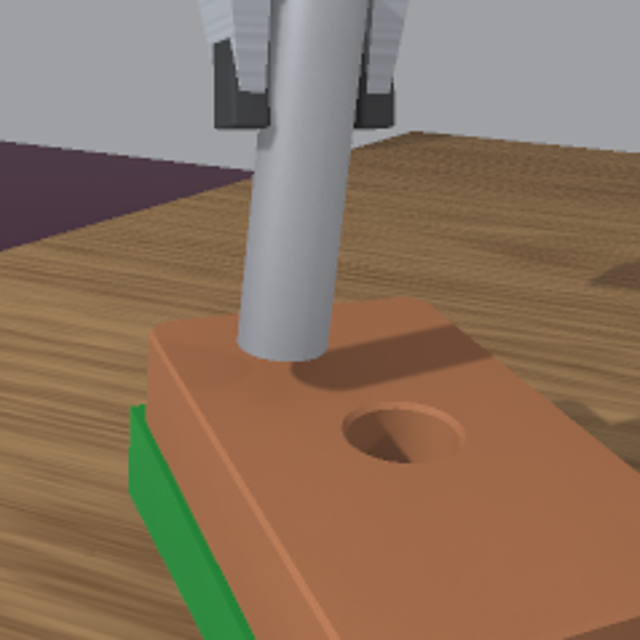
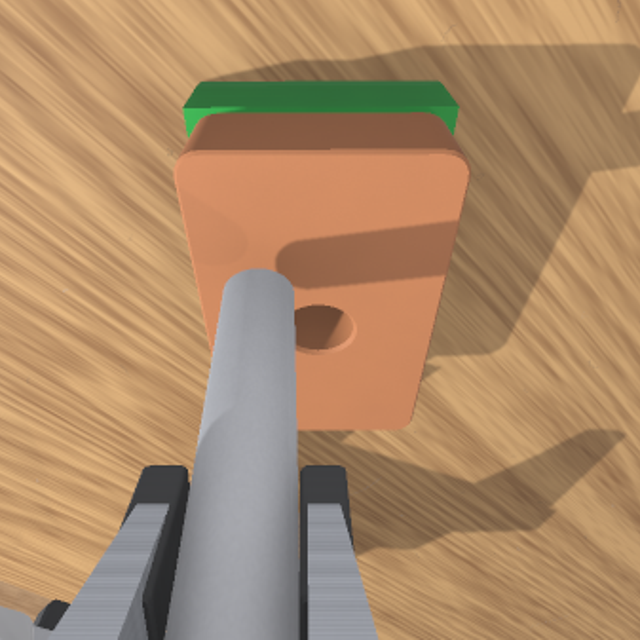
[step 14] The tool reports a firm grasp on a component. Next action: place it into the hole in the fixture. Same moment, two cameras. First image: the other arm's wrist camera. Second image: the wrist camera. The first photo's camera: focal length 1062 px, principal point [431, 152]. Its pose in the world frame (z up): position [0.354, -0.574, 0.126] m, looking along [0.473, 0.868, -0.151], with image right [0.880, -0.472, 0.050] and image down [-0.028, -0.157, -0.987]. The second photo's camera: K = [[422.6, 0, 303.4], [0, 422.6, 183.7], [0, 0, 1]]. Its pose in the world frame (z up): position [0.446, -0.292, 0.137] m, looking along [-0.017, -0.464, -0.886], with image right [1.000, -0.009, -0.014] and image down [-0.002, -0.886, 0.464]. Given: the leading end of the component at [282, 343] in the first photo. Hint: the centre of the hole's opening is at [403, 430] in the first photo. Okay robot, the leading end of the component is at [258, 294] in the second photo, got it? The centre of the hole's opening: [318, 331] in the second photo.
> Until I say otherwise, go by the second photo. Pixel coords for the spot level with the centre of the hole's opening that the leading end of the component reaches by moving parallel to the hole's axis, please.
[262, 270]

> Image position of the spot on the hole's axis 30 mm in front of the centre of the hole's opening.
[320, 427]

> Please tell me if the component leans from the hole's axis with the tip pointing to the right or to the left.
left

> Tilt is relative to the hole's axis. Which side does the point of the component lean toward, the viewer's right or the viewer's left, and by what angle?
The viewer's left, 2.7°

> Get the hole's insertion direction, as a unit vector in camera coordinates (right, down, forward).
[0.01, -0.55, 0.84]

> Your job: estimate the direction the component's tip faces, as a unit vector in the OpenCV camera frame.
[-0.03, -0.53, 0.85]

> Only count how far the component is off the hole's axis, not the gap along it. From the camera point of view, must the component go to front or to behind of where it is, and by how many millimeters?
To behind, 25.9 mm

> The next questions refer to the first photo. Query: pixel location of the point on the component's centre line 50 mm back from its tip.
[307, 112]

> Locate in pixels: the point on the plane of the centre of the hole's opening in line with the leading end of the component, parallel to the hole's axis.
[279, 382]

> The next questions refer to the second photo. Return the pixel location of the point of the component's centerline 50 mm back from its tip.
[242, 516]

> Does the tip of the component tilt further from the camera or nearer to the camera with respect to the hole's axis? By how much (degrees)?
further, 1.2°

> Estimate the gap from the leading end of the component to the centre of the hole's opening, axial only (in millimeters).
9.1 mm

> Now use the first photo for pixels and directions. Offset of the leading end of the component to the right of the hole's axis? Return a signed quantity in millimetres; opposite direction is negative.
-26.3

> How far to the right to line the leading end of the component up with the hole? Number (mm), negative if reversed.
26.3
